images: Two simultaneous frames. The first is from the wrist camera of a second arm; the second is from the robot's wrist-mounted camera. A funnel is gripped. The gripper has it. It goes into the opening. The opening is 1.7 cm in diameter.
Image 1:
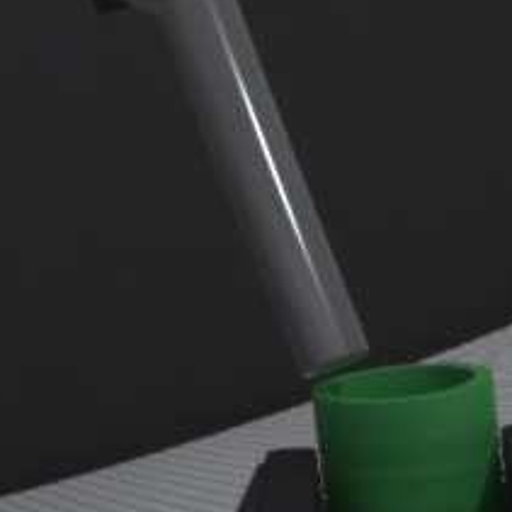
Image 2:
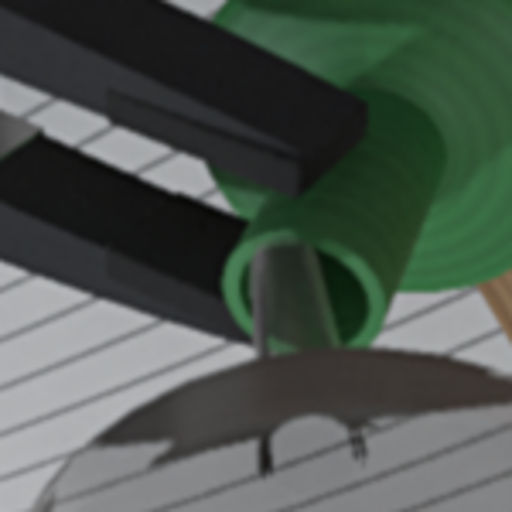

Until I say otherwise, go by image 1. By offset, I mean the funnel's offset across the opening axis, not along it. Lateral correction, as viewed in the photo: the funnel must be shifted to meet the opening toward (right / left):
Right
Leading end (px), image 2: (284, 266)
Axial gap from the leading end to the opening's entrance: 3.3 mm
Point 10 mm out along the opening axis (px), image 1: (392, 298)
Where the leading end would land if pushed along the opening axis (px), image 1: (339, 391)
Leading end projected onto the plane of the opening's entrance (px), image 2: (292, 251)
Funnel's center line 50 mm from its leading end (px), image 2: (312, 461)
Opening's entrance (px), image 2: (303, 298)
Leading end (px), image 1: (336, 364)
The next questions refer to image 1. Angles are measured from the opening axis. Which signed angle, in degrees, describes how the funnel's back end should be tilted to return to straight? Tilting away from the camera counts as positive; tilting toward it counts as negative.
-20°
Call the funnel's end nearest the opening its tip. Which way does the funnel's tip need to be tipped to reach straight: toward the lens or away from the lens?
Away from the lens, by 20°.
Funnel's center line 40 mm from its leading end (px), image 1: (219, 68)
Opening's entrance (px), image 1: (401, 382)
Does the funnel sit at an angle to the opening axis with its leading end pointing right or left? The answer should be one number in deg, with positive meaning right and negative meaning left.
16
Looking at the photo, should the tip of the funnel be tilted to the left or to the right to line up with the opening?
To the left.
